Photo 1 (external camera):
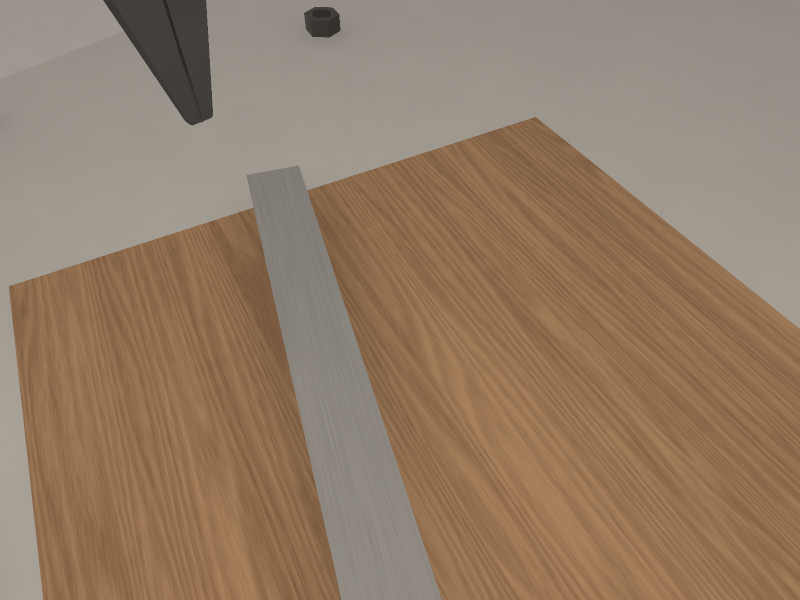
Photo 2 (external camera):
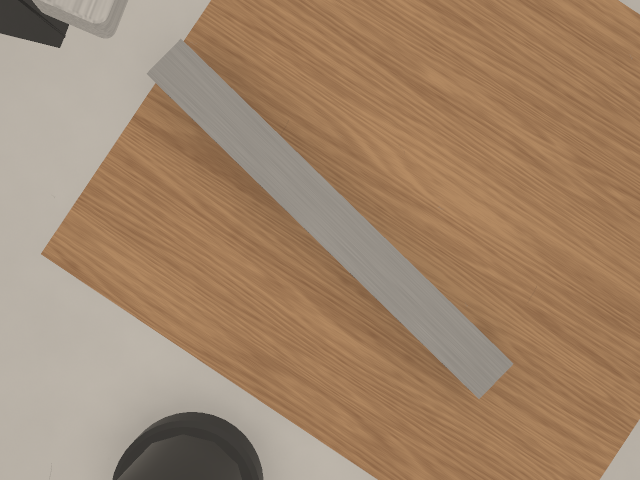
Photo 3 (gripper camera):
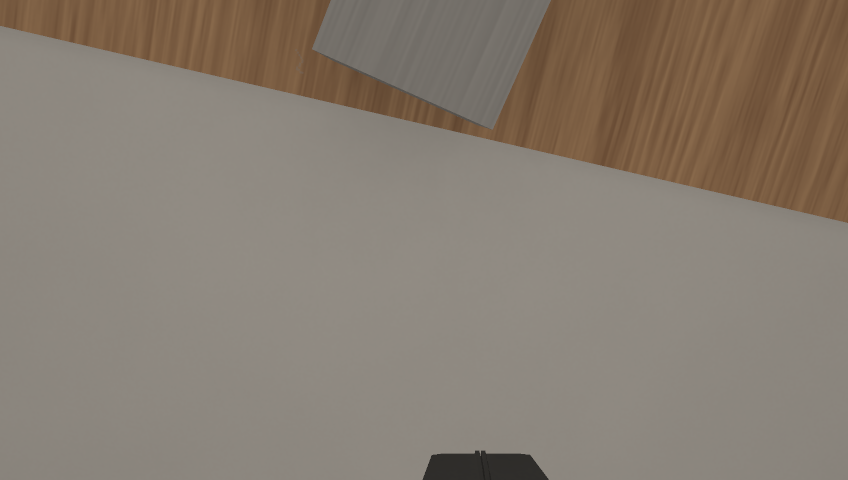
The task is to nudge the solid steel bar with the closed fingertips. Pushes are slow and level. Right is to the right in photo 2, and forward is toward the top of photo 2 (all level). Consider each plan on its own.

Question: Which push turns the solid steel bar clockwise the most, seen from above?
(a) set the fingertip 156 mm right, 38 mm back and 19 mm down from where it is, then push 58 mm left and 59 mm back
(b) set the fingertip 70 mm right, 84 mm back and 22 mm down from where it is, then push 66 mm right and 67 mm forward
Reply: (b)

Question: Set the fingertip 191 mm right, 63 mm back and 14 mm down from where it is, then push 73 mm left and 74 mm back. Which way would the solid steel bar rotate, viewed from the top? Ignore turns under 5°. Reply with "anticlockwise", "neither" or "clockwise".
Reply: anticlockwise

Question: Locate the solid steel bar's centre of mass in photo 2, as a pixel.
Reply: (329, 219)

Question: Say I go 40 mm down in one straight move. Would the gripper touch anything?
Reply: Yes.

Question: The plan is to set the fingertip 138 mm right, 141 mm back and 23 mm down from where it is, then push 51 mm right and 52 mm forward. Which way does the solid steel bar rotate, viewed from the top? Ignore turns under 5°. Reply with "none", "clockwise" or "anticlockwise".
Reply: anticlockwise

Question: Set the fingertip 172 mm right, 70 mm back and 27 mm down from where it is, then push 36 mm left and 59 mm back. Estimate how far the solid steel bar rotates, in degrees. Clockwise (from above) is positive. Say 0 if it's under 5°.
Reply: -21

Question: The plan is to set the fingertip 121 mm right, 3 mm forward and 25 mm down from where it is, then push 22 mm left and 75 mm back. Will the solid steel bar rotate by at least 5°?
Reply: Yes.

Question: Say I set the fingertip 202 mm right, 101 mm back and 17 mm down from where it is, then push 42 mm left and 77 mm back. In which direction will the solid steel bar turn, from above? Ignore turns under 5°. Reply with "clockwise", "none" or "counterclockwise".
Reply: clockwise

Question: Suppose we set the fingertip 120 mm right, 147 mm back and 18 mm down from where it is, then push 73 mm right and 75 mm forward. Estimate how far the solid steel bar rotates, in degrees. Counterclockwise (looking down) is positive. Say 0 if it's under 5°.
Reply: 24

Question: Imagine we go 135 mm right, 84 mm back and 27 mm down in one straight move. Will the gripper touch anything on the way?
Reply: Yes.

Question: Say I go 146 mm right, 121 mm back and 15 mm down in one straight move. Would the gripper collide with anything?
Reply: Yes.

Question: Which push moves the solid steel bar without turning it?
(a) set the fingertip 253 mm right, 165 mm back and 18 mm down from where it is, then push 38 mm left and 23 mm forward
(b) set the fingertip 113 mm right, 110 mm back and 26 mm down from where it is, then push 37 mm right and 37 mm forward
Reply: (a)
